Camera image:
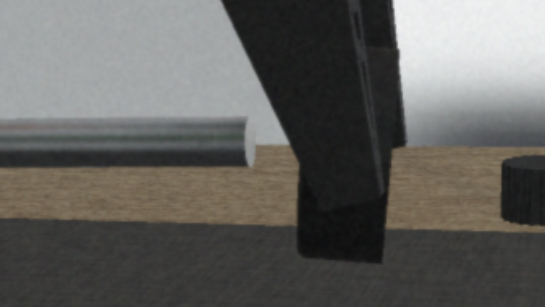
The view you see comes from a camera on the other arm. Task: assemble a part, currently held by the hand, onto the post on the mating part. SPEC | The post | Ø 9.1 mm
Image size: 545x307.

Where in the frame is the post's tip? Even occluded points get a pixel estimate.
(250, 141)

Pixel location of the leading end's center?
(306, 151)

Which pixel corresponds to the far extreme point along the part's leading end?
(312, 150)

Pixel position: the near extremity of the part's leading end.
(299, 153)

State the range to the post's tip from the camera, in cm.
22.6 cm

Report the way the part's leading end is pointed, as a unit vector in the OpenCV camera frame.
[-0.99, -0.08, 0.06]

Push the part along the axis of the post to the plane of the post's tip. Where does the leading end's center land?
(245, 151)

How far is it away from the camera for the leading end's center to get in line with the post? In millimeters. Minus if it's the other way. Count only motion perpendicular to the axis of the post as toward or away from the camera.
3.8

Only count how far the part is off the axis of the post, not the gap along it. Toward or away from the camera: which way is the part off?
Toward the camera

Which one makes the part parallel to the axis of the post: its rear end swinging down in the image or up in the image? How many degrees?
4 degrees up

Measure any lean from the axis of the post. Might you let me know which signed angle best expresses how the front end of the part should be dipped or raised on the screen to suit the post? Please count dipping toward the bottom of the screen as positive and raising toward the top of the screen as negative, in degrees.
+4°

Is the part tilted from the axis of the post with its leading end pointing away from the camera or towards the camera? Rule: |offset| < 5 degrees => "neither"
Towards

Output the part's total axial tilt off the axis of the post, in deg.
8
